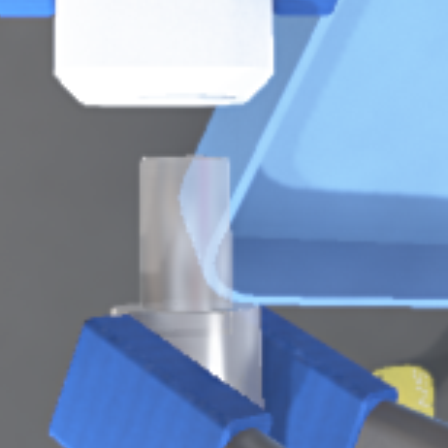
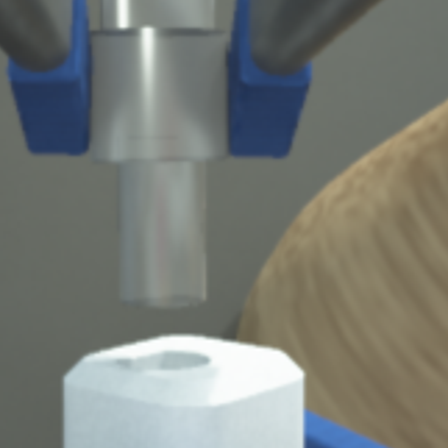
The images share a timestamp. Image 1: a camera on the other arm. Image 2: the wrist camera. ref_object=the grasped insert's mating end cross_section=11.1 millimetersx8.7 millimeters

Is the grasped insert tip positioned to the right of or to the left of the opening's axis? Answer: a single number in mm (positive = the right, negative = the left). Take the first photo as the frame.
-0.1
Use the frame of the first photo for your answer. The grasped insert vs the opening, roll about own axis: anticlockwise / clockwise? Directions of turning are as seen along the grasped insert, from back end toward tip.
clockwise
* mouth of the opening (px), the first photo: (185, 98)
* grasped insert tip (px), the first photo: (185, 157)
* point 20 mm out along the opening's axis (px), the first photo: (186, 259)
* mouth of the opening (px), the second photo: (162, 358)
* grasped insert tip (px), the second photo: (162, 300)
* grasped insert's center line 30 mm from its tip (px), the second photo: (159, 69)
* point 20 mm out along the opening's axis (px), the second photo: (162, 204)
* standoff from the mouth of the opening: 7.5 mm
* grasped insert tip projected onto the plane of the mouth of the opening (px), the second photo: (162, 358)
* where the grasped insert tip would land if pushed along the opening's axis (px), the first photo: (185, 98)
